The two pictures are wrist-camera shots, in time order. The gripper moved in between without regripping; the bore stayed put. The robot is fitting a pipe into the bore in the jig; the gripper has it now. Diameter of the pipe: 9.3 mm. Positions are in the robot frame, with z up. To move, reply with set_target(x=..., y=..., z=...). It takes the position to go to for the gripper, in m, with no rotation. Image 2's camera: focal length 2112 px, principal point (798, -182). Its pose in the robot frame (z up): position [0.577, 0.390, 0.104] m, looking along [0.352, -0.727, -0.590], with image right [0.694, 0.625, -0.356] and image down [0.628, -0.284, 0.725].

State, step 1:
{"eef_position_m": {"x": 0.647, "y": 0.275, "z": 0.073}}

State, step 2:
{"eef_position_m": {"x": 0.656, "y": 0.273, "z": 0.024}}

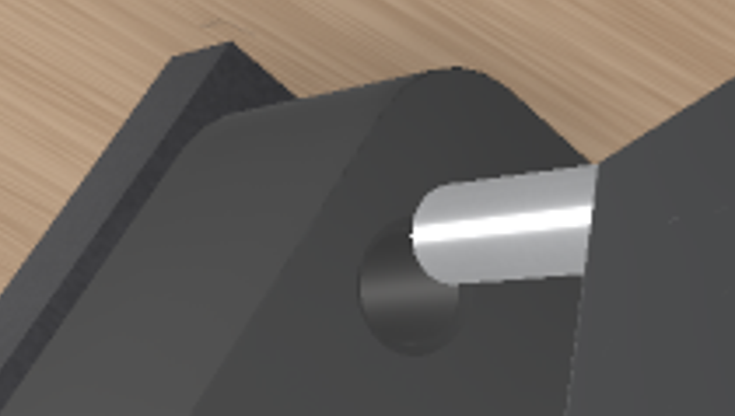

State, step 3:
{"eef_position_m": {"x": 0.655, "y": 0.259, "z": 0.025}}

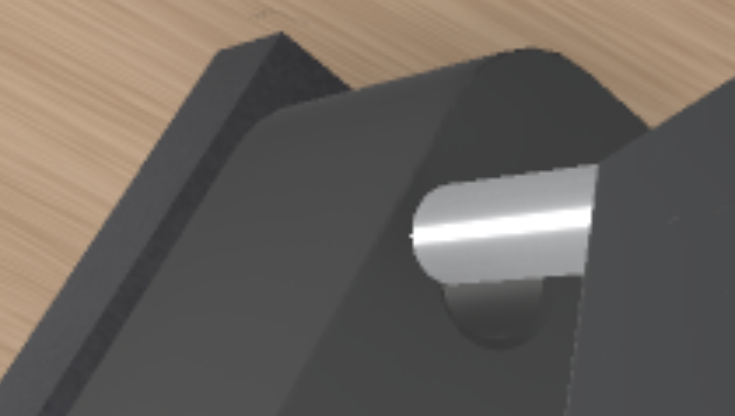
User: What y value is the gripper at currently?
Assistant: 0.259 m

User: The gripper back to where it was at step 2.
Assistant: set_target(x=0.656, y=0.273, z=0.024)
